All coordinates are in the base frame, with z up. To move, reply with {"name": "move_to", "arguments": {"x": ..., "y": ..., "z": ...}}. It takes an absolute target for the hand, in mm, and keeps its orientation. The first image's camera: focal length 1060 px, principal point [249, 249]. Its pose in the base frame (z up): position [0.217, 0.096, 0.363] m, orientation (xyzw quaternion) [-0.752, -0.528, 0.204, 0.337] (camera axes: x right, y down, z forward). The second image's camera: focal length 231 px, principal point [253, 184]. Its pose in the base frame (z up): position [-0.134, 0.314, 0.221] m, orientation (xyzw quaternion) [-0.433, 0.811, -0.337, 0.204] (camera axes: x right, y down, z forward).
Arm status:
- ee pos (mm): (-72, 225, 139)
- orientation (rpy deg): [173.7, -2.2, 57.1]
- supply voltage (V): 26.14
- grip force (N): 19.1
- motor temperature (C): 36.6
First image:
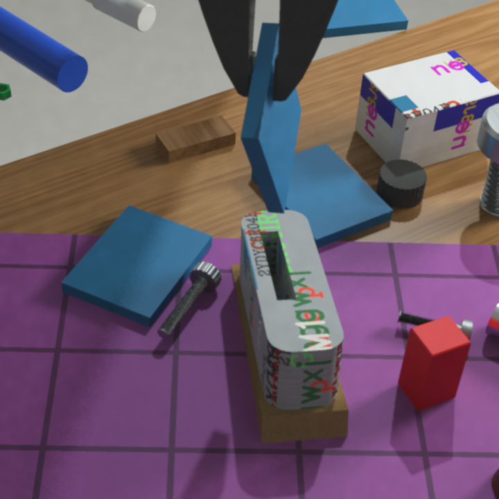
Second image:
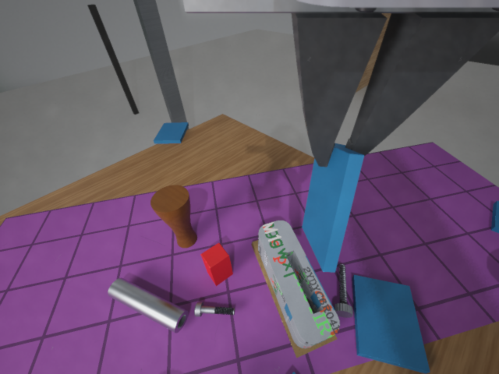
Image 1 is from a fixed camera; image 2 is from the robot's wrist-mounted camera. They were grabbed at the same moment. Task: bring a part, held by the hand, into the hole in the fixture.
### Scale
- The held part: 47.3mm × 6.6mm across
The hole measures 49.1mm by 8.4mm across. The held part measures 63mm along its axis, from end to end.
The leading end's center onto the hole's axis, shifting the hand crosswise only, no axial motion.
{"name": "move_to", "arguments": {"x": -74, "y": 226, "z": 139}}
